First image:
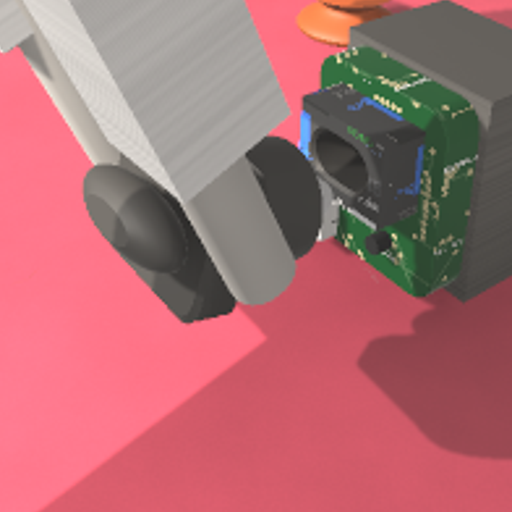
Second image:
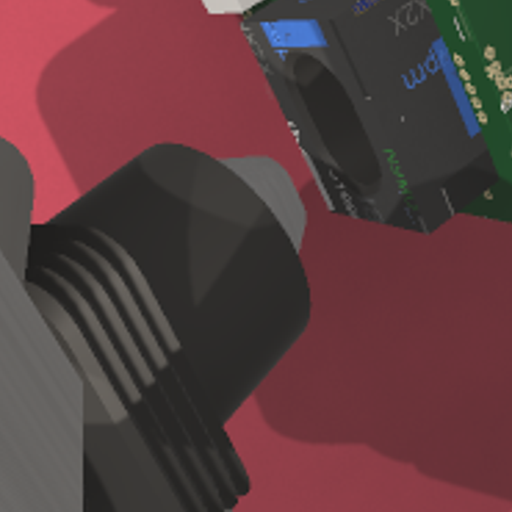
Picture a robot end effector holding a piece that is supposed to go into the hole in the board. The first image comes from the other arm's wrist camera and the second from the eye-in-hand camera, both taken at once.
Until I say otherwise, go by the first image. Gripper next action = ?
Swing the piece's back end 11° toward the bottom of the picture and 11° further from the camera, pivoting on its tip. Twist it 3° anticlockwise, as seen from its back end. Shift the piece 4.8 mm toward the top of the picture and 1.8 mm further from the camera. Then guide it straight in.
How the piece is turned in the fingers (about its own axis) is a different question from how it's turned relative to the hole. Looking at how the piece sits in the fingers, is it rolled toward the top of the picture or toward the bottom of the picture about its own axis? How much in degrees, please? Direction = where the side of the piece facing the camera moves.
3° down
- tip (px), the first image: (316, 192)
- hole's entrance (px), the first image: (338, 162)
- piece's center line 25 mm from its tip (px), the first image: (235, 203)
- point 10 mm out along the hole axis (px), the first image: (306, 174)
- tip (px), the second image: (277, 192)
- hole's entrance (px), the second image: (332, 124)
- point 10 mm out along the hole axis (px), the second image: (275, 164)
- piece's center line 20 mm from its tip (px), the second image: (181, 282)
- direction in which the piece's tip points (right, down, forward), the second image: [0.68, -0.60, 0.42]
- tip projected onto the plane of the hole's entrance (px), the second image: (335, 152)
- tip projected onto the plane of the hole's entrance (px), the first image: (349, 178)
